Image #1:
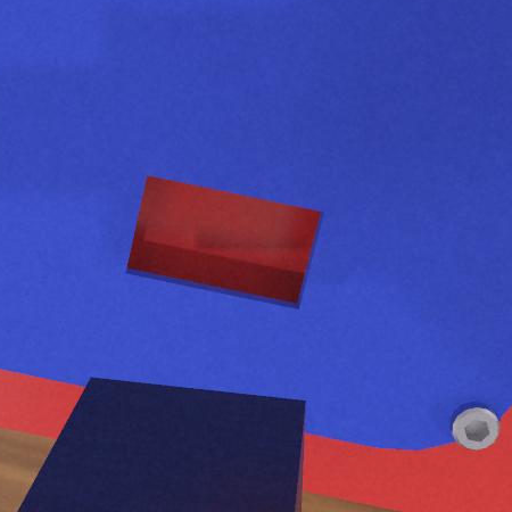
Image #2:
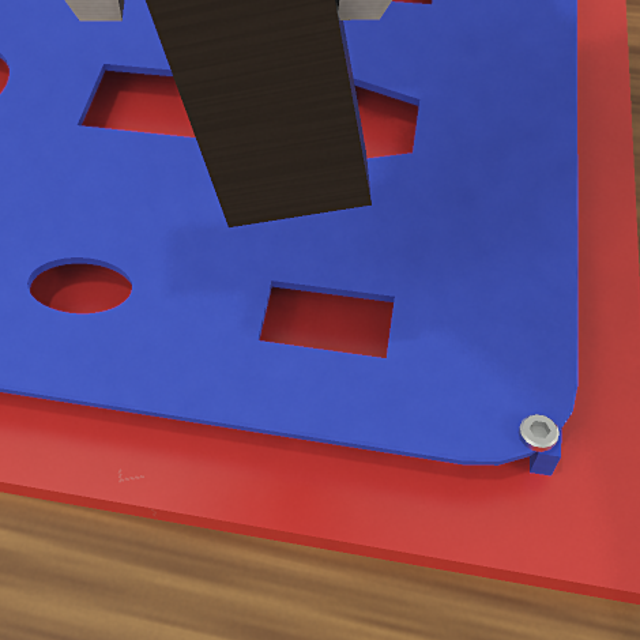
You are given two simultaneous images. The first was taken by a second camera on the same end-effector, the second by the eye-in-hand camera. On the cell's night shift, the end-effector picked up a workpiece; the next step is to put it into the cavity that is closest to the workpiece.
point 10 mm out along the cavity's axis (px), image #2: (328, 278)
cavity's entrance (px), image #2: (326, 318)

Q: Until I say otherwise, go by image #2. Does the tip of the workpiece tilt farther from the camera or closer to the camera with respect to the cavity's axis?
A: closer

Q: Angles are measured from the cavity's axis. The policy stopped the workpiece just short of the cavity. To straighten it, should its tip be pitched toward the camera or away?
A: Its tip should be pitched away from the camera.

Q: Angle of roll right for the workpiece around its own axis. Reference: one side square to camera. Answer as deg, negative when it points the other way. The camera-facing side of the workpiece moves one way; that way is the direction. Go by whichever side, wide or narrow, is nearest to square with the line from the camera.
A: -9
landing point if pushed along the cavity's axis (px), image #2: (300, 341)
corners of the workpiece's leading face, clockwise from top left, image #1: (97, 380), (299, 402), (295, 500), (97, 474)
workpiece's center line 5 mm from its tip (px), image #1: (186, 471)
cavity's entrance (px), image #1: (223, 243)

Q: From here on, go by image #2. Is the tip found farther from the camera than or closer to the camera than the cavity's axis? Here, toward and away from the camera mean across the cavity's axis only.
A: closer

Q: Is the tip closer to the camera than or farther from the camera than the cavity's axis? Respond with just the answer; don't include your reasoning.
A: closer
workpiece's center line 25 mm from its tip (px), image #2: (251, 13)
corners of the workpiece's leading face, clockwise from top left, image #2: (234, 179), (363, 157), (368, 205), (233, 227)

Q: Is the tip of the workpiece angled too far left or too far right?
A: Too far right

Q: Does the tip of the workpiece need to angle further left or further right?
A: Further left
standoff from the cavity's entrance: 32.6 mm
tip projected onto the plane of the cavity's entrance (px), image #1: (184, 277)
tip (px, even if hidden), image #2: (298, 191)
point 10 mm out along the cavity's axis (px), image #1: (230, 279)
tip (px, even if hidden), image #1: (195, 439)

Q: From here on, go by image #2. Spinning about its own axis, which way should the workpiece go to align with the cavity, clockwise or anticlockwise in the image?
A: It should go clockwise.

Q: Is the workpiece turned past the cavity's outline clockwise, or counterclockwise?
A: counterclockwise

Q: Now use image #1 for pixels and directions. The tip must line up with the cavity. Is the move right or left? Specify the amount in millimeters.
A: right, 4.7 mm

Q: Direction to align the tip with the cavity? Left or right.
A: right
